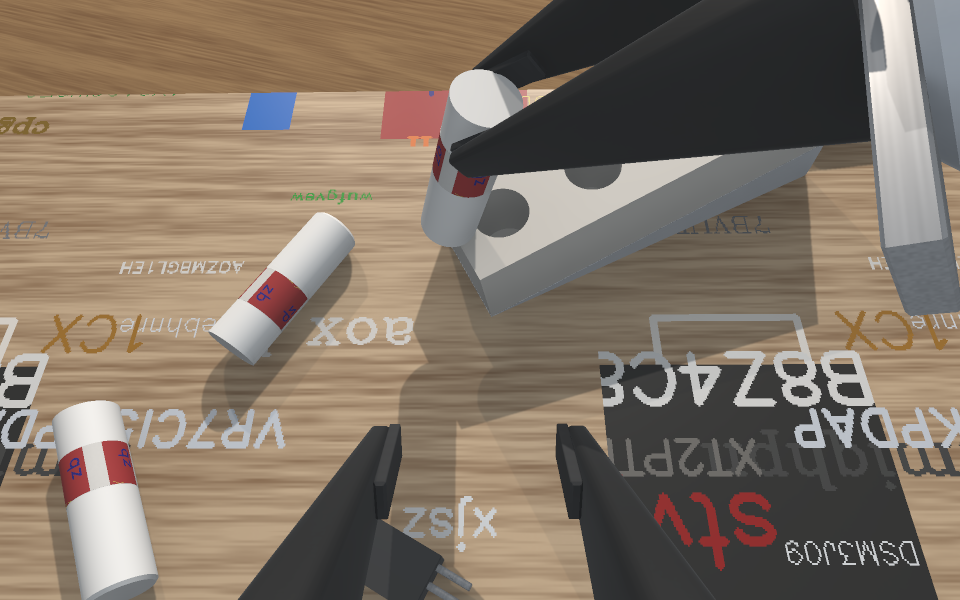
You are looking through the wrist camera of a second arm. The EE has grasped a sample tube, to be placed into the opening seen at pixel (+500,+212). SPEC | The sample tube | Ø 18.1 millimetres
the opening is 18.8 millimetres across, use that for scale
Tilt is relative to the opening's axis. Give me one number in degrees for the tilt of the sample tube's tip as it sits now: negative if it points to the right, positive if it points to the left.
+20°
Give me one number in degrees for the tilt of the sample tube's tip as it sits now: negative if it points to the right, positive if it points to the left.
+20°
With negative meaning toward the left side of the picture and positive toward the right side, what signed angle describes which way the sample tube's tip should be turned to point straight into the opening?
+20°
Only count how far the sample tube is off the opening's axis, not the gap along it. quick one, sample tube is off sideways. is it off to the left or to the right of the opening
to the left
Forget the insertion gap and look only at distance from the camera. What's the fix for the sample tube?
Move it away from the camera.
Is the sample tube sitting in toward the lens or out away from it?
in
